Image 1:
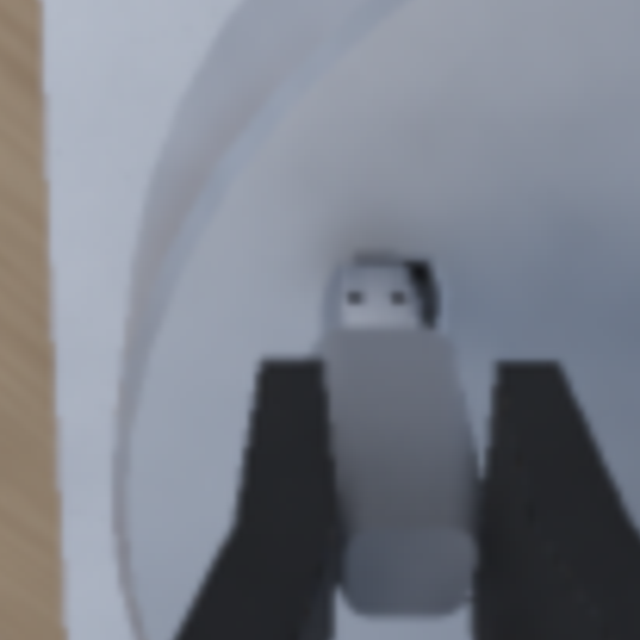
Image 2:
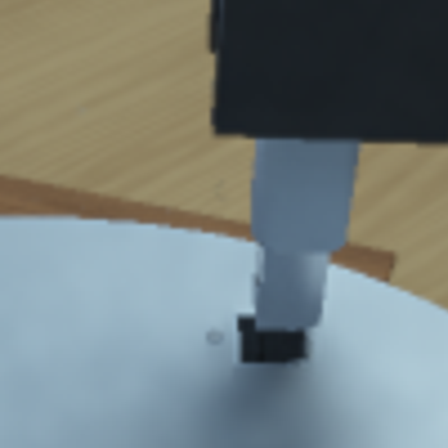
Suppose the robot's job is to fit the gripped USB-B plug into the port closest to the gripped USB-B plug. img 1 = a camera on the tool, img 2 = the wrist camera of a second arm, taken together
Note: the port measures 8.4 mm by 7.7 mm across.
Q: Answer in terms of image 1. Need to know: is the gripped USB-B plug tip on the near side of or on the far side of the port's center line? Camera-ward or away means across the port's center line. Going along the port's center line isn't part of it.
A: Near side
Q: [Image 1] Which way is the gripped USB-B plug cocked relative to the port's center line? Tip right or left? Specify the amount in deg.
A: Left, 1.7°
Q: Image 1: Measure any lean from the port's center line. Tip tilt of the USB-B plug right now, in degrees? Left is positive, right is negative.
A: +1.7°
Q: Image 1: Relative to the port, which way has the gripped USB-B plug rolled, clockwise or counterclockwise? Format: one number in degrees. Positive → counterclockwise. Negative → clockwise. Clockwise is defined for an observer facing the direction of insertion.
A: 0.5
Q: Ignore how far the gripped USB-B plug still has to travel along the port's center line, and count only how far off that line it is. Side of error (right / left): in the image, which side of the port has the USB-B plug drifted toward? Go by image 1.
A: Left
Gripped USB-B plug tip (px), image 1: (368, 301)
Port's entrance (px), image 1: (392, 299)
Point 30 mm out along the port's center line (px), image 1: (414, 510)
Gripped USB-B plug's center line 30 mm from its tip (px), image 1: (400, 514)
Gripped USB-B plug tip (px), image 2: (286, 309)
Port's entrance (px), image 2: (272, 340)
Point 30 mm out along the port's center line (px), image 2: (296, 111)
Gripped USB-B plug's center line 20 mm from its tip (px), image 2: (304, 162)
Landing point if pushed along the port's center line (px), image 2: (284, 328)
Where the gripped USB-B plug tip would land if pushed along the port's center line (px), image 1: (367, 284)
